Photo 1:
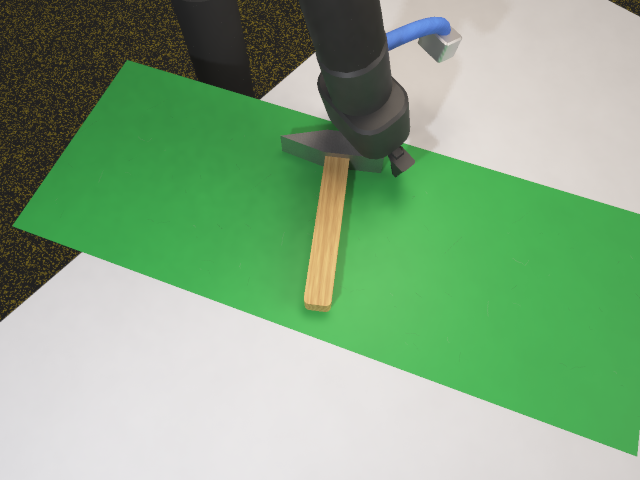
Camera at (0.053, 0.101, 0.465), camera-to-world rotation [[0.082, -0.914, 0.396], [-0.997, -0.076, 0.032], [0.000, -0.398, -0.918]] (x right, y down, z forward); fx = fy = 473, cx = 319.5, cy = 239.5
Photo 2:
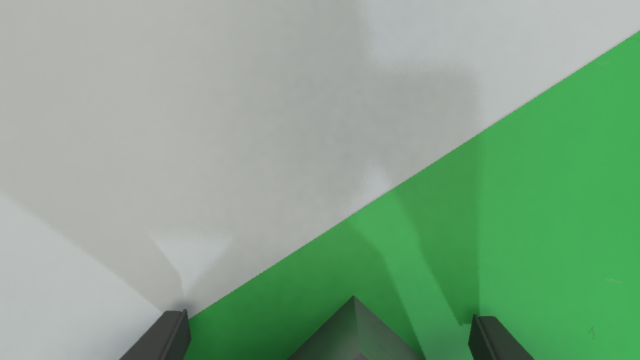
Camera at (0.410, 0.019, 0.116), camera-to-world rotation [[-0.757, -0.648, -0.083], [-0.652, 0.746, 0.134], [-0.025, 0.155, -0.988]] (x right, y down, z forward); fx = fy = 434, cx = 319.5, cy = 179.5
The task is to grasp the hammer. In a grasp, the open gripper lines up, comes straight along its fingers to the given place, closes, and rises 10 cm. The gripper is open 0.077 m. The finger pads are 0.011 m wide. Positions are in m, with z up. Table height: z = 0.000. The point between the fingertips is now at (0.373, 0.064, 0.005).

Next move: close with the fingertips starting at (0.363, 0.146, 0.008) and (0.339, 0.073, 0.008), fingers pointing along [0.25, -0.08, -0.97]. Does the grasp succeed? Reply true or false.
false
